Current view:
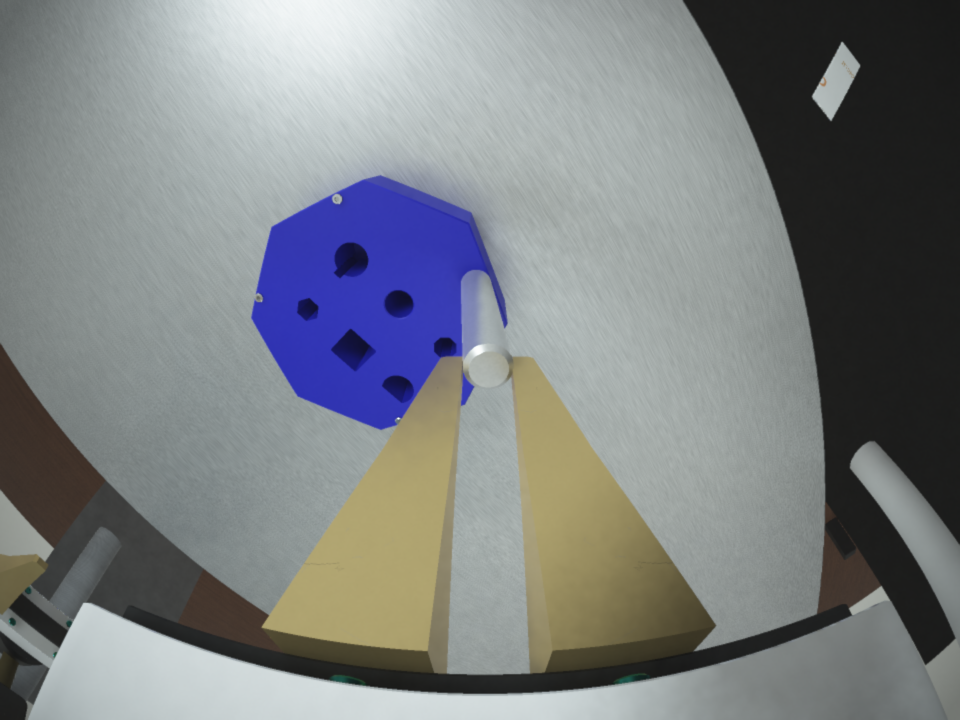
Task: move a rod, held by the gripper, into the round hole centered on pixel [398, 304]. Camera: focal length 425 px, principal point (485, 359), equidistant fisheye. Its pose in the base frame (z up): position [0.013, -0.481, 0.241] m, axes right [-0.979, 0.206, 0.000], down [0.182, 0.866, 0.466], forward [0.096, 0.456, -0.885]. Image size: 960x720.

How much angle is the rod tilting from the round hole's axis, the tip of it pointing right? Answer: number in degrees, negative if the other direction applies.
-2
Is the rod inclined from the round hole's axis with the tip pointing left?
Yes
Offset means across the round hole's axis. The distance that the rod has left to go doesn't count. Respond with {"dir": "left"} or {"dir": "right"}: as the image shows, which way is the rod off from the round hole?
{"dir": "right"}
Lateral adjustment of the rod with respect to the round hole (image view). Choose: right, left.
Left
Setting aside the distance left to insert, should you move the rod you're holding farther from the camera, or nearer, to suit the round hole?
Farther
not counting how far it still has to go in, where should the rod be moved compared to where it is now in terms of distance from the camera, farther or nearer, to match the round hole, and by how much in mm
farther, 24 mm
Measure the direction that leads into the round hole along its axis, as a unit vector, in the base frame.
[0.00, 0.00, -1.00]
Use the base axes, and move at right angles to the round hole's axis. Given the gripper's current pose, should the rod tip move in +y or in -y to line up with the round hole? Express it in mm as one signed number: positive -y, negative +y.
-3
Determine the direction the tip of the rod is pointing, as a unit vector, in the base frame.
[0.07, 0.03, -1.00]
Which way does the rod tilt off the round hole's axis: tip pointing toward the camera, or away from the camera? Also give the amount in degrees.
Away, 3 degrees
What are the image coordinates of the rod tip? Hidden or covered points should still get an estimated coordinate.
(475, 283)
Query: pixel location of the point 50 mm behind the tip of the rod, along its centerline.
(481, 317)
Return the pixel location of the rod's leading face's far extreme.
(472, 294)
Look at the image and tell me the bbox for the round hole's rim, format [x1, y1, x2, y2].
[384, 290, 413, 318]
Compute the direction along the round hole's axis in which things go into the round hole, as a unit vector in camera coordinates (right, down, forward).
[0.00, -0.47, 0.88]
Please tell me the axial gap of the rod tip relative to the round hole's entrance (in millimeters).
1 mm
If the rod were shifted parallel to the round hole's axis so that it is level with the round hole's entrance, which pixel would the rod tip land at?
(476, 282)
